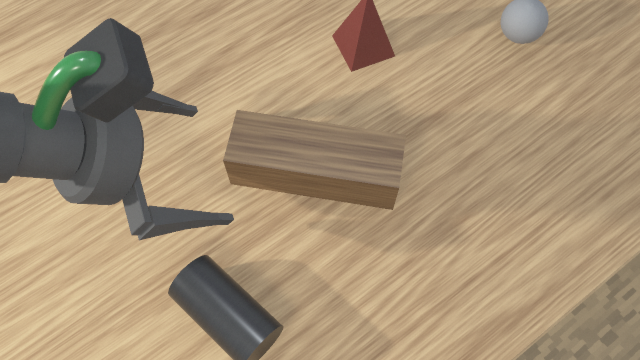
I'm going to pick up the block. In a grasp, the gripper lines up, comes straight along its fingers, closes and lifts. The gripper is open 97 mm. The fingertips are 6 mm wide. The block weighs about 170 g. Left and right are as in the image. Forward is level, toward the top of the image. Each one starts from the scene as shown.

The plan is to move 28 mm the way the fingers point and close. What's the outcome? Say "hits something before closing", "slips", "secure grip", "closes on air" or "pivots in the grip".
slips

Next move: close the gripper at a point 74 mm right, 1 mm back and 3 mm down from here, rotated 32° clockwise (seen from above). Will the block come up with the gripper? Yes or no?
Yes

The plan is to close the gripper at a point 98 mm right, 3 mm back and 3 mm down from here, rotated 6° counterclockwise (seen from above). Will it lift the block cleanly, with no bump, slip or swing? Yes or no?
No

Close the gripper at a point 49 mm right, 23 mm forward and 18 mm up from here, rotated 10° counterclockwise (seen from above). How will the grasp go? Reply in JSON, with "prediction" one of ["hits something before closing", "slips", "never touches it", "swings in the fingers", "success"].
{"prediction": "never touches it"}

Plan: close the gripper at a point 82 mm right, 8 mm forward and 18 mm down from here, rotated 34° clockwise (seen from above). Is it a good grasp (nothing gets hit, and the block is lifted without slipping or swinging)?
Yes.

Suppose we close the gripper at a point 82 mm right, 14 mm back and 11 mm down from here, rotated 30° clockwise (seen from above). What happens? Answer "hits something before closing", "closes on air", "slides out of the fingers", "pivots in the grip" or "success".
success

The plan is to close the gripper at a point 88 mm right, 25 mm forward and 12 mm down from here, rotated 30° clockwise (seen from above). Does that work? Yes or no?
Yes

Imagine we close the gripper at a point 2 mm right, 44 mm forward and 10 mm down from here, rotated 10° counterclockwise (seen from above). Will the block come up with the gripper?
No

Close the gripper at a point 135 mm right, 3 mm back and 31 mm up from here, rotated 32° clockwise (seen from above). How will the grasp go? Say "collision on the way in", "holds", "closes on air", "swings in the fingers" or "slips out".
closes on air

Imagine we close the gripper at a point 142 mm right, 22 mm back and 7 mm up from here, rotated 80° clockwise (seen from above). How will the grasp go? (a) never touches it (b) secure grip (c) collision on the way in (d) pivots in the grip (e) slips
e

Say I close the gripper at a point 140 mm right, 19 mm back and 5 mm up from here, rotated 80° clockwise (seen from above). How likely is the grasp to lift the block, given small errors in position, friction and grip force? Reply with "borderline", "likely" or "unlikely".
unlikely

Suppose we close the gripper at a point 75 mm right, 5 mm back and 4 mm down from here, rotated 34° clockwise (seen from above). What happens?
It's held firmly, and lifts cleanly.

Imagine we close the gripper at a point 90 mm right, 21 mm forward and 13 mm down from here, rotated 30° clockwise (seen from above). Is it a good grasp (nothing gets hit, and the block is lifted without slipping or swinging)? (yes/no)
yes
